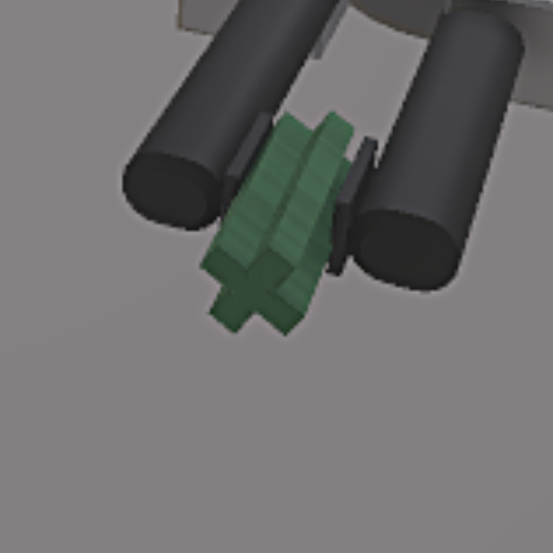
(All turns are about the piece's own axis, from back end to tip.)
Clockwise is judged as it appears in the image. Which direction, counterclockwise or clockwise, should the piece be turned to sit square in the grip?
counterclockwise
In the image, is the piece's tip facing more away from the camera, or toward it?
toward
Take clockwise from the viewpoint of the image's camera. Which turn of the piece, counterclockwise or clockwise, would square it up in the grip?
counterclockwise
